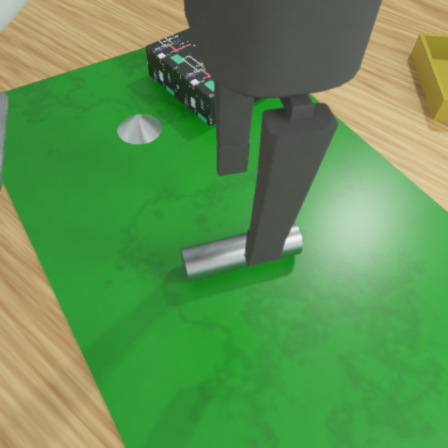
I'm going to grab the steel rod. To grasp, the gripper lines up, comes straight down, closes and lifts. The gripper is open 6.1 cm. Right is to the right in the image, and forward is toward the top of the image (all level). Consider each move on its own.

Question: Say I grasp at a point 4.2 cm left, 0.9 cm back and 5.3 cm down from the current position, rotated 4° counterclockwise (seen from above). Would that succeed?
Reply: Yes.

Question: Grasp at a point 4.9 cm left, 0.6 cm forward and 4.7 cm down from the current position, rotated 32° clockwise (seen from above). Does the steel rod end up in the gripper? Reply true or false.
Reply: false

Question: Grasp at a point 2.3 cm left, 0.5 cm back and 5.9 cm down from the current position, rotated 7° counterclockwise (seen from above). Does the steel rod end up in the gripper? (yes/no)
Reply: yes

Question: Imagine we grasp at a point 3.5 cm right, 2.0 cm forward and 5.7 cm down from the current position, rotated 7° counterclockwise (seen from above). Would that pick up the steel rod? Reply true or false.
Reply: true

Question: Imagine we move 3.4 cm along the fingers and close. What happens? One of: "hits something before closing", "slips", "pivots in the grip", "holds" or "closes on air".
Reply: closes on air

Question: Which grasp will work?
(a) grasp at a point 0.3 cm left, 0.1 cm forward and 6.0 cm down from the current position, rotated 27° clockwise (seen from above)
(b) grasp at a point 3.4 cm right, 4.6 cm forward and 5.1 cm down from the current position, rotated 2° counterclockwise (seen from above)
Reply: (a)

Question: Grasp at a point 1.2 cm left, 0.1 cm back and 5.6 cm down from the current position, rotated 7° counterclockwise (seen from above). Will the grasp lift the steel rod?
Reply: Yes.

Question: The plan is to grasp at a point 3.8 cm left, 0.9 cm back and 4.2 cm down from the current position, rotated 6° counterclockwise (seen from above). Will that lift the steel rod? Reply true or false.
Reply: false

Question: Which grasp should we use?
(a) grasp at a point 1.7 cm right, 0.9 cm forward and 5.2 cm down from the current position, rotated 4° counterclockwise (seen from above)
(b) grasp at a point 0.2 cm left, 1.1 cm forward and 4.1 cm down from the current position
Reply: (a)
